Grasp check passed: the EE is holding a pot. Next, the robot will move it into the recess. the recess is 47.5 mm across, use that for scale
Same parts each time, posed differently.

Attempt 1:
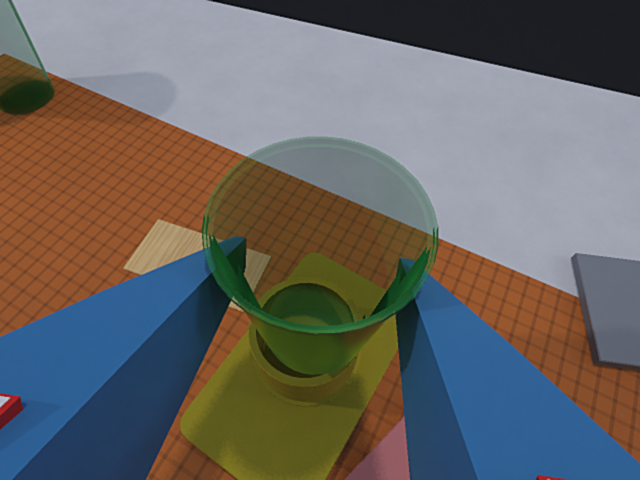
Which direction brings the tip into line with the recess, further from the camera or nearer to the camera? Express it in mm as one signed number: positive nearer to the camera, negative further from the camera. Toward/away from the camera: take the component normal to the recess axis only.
-5
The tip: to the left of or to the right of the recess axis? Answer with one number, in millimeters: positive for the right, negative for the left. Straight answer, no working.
5
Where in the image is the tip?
(315, 323)
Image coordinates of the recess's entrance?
(305, 327)
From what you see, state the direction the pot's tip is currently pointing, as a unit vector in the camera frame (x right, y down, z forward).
[-0.03, 0.53, 0.85]

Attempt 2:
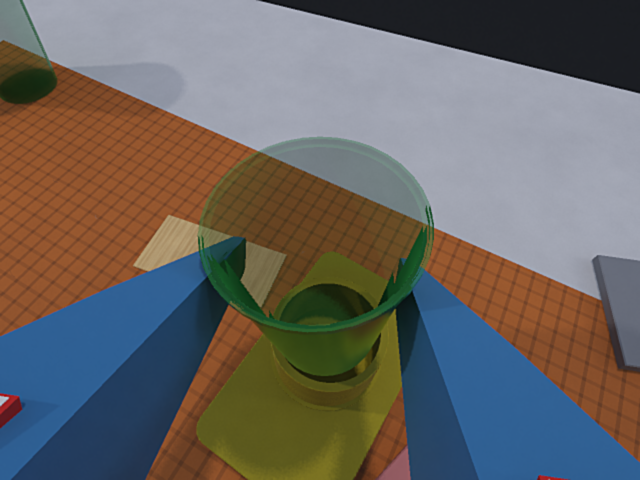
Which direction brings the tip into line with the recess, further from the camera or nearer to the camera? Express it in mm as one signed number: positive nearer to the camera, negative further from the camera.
-2
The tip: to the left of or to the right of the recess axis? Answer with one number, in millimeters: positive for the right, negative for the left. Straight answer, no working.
-2
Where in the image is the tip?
(325, 324)
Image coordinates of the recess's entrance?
(329, 329)
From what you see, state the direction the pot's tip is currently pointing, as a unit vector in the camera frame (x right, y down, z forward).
[0.05, 0.54, 0.84]

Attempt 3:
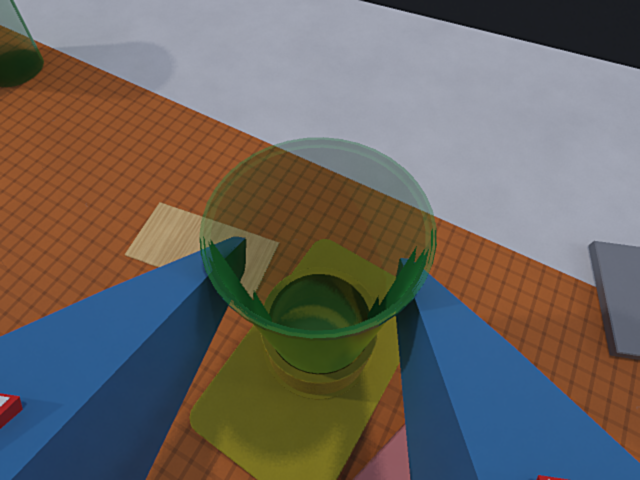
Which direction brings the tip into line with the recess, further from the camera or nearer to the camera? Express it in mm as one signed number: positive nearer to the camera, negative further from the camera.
-3
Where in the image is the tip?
(319, 321)
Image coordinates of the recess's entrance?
(319, 321)
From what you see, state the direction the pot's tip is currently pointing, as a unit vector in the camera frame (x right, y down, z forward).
[0.01, 0.51, 0.86]

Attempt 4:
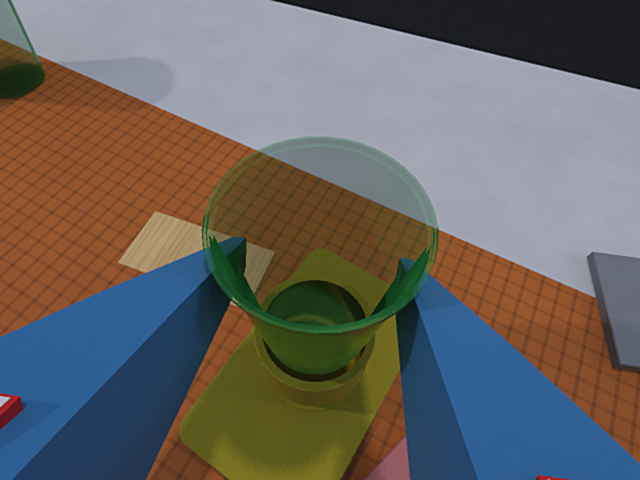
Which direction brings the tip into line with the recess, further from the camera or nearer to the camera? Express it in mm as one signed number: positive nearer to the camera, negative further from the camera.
0
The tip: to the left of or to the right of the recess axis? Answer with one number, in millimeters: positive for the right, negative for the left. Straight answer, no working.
0
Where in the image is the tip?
(315, 323)
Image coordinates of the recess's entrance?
(315, 327)
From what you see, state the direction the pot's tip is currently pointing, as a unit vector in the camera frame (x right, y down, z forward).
[-0.03, 0.53, 0.85]

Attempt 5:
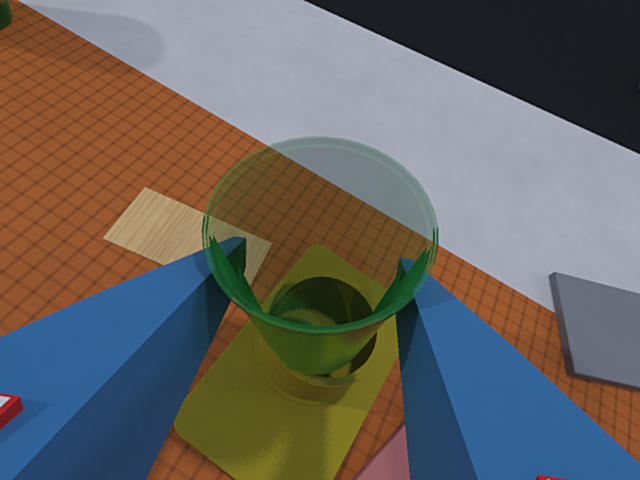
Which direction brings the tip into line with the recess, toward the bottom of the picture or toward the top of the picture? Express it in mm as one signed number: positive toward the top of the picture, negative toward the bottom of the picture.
2
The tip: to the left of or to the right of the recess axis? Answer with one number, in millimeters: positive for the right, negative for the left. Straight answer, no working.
-7
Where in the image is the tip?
(315, 323)
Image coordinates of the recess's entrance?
(327, 323)
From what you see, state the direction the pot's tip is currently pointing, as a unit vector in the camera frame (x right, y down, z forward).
[-0.03, 0.53, 0.85]

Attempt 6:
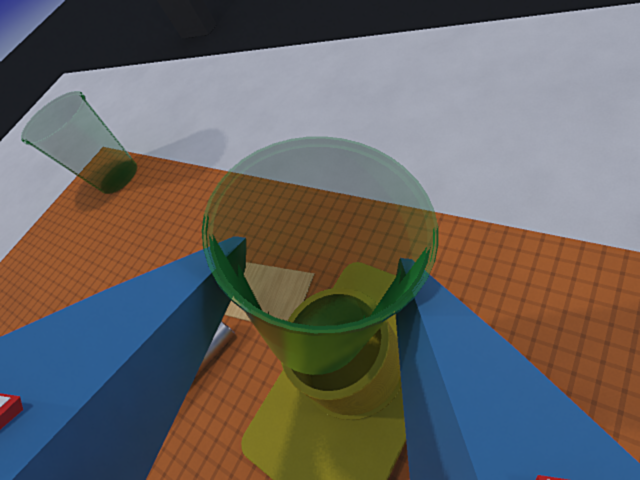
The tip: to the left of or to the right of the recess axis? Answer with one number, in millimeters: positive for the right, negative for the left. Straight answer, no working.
-1
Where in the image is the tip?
(315, 323)
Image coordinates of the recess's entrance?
(332, 339)
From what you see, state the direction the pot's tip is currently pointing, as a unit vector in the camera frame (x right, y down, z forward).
[-0.03, 0.53, 0.85]
